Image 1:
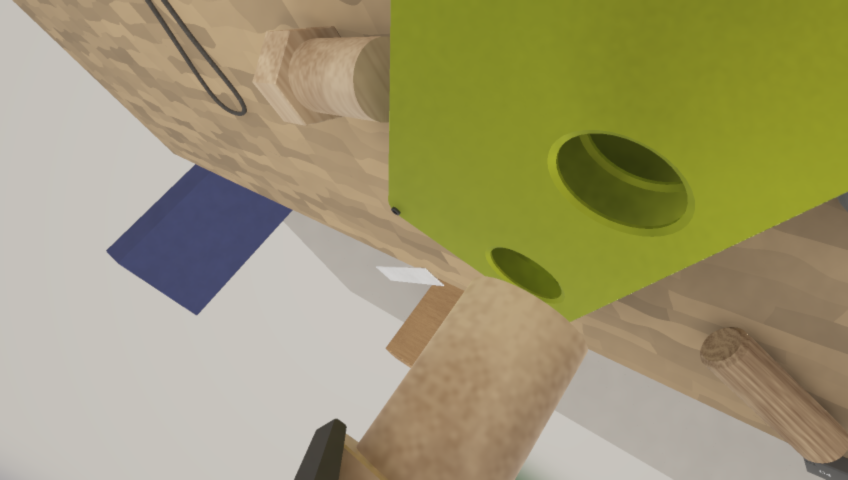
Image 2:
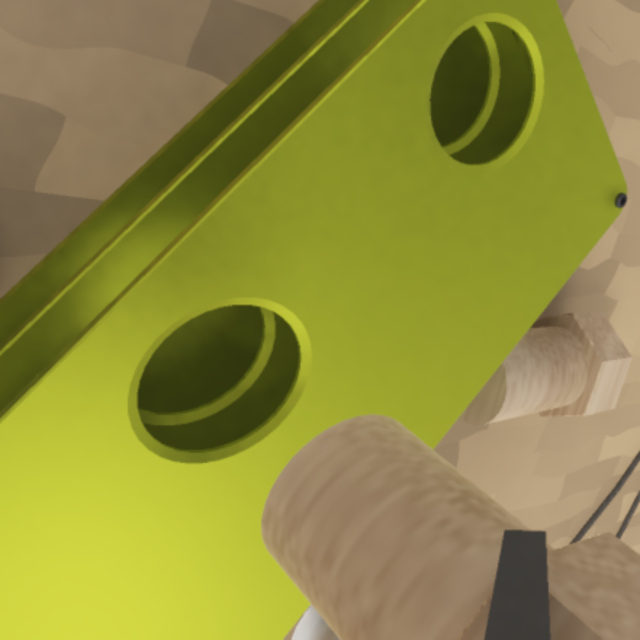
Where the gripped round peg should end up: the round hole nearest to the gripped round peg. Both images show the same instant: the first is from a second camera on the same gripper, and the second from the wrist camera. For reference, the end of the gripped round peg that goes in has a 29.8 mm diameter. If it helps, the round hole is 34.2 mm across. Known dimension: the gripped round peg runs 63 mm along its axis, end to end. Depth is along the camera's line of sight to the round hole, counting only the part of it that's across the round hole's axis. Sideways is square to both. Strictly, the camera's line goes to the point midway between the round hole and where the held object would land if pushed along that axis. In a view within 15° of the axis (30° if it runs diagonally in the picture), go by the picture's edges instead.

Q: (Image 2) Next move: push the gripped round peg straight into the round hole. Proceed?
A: Yes. It's lined up and straight, so guide it straight in.
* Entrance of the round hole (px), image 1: (615, 187)
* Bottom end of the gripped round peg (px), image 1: (526, 317)
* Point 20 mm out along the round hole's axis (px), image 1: (576, 246)
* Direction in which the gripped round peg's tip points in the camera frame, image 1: [0.58, -0.75, 0.32]
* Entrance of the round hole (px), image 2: (228, 382)
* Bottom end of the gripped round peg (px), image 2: (343, 490)
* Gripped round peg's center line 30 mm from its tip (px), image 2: (453, 599)
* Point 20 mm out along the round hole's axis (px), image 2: (276, 428)
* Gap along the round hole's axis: 41.9 mm
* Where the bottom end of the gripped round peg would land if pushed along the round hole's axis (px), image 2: (232, 382)
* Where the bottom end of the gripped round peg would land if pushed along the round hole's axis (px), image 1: (611, 185)
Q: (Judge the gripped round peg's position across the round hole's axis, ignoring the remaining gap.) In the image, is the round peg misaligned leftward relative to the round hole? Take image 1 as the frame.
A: Yes
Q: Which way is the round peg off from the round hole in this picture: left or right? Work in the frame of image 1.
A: left
